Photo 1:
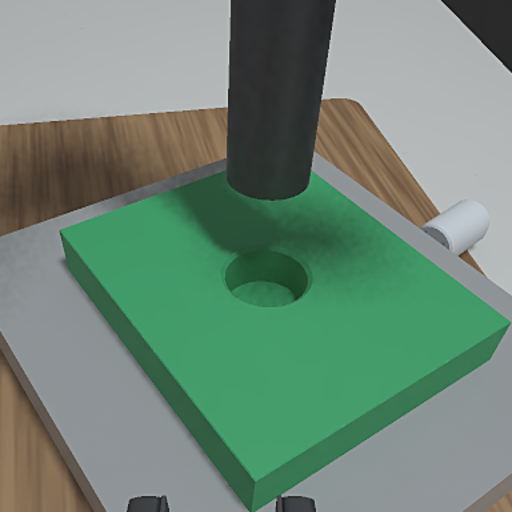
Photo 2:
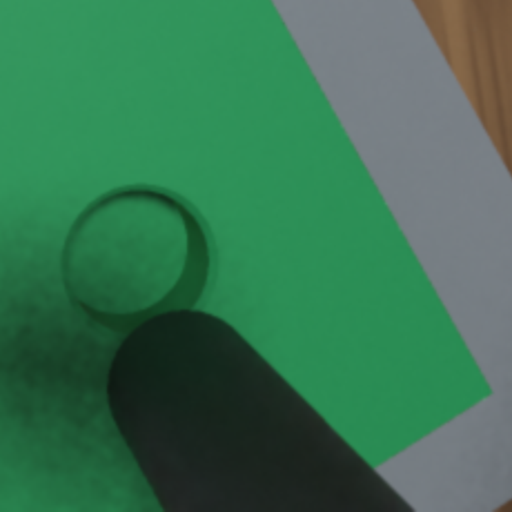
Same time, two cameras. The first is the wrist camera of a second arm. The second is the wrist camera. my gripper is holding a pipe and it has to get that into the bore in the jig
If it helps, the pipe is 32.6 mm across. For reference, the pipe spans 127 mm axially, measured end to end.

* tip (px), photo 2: x=183, y=386
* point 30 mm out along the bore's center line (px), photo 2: x=175, y=297
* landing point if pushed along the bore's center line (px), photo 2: x=141, y=337

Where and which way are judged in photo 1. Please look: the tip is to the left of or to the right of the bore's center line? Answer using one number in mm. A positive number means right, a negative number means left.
-3.3

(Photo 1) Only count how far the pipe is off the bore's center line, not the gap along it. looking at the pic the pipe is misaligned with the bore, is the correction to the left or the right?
to the right
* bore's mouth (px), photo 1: x=266, y=274
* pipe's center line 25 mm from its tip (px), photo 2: x=220, y=435
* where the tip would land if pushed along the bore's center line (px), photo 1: x=261, y=247
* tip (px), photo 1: x=267, y=176
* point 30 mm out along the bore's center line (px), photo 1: x=272, y=215
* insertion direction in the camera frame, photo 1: [-0.04, 0.65, 0.76]

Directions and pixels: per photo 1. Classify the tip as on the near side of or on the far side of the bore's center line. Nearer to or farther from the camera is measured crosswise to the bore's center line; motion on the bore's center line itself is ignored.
far side

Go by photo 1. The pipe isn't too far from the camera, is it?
Yes, it is.
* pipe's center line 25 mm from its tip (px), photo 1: x=273, y=114
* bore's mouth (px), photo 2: x=140, y=264

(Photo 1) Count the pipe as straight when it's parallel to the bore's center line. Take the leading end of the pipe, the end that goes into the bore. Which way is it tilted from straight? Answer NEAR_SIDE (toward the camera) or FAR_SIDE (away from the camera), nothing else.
NEAR_SIDE

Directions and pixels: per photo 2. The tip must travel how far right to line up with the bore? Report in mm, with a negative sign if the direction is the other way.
-0.2
